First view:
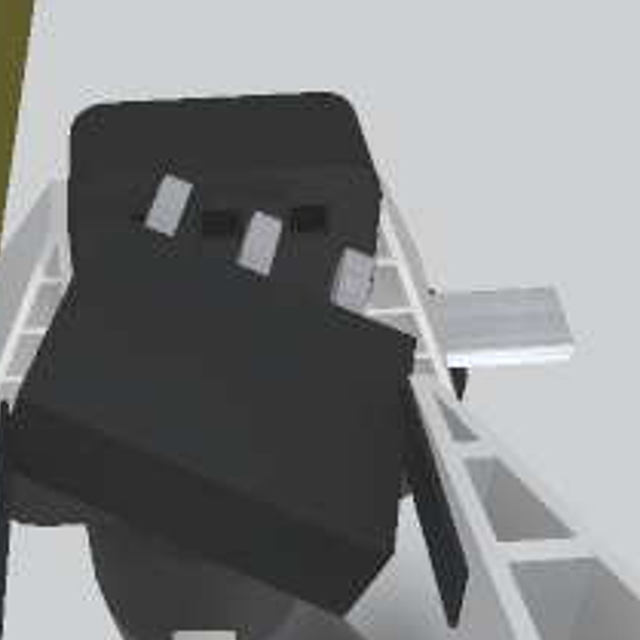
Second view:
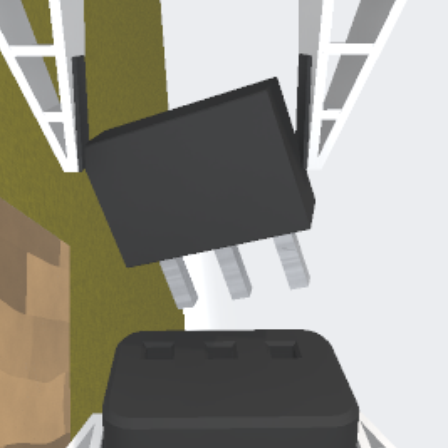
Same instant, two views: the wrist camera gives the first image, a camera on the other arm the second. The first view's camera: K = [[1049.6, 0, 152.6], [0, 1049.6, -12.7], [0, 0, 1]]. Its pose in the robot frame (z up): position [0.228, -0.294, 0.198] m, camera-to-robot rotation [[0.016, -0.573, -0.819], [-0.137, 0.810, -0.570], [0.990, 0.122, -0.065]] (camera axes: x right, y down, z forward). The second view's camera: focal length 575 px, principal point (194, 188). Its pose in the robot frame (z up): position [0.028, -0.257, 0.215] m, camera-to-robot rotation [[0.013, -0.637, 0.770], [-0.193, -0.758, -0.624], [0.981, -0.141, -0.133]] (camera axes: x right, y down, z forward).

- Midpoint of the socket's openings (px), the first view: (219, 227)
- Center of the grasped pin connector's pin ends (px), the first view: (264, 225)
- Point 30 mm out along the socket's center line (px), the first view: (247, 418)
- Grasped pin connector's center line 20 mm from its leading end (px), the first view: (228, 351)
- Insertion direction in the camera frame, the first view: [-0.05, -0.51, 0.86]
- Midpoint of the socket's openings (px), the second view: (220, 349)
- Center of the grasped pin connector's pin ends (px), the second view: (242, 293)
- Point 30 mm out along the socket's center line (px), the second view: (221, 200)
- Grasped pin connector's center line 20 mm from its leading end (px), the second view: (209, 205)
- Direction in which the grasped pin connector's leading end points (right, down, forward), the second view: [0.33, 0.91, 0.26]
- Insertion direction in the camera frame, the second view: [0.01, 0.96, 0.26]
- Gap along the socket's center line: 8 mm
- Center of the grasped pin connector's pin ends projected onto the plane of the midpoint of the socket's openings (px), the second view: (241, 329)
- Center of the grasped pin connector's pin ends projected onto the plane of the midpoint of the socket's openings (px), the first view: (256, 182)
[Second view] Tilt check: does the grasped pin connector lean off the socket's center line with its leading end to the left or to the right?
Right
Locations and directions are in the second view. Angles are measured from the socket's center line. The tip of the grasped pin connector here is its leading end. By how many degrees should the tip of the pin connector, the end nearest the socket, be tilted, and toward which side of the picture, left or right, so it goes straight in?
19° to the left
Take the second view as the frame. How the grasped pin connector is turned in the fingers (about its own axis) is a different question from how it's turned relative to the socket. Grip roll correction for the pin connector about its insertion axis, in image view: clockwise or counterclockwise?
counterclockwise
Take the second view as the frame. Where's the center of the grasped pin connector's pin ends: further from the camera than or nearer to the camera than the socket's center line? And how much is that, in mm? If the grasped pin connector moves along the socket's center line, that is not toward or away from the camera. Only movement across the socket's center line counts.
8 mm further
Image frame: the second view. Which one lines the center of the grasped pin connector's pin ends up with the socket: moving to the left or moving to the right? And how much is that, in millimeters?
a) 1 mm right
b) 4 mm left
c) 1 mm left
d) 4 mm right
b
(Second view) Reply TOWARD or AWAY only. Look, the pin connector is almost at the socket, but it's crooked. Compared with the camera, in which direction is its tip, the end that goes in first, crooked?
AWAY
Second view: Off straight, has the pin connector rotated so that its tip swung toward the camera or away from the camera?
Away from the camera
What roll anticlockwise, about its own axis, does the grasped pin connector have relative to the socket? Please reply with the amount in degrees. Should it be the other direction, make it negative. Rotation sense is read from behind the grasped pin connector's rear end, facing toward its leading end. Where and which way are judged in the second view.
-16
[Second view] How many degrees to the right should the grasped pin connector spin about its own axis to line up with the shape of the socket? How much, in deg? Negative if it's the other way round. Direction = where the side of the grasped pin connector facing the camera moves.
16
